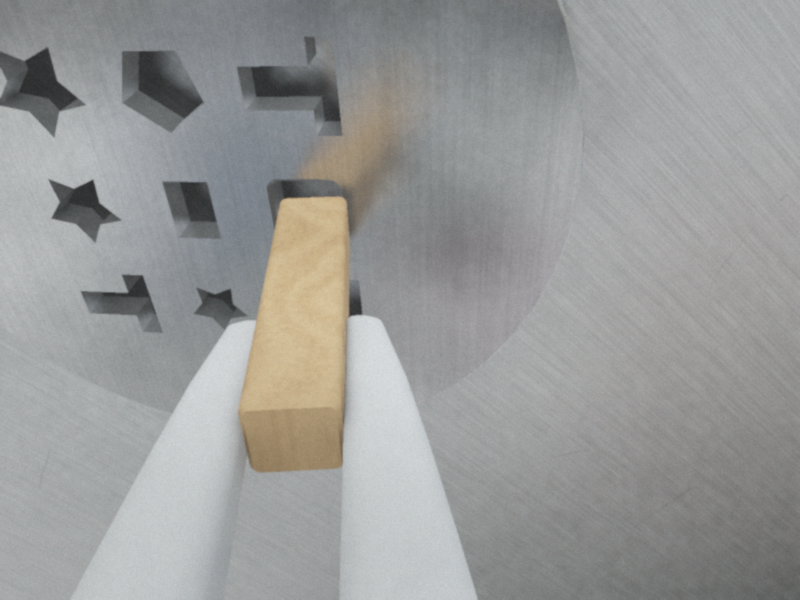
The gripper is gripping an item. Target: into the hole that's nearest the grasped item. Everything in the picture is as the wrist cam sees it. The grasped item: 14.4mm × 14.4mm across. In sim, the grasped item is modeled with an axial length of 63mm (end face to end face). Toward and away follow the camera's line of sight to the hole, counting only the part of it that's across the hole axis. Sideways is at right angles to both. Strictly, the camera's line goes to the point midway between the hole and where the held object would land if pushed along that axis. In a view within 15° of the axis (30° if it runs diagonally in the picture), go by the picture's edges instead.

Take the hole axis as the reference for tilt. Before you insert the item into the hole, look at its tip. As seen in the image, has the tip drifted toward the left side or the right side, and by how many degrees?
The left side, 8 degrees
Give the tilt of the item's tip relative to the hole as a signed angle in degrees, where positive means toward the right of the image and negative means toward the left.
-8°
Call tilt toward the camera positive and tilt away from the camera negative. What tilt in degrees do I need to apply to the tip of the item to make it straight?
+6°
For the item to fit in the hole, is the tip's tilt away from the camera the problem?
Yes
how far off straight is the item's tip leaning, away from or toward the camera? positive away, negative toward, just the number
+6°
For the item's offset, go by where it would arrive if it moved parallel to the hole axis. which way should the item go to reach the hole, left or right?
left
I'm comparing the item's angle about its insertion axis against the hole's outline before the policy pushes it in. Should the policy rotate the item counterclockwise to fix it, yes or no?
Yes.
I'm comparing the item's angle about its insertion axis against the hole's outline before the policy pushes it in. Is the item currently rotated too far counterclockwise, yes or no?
No.
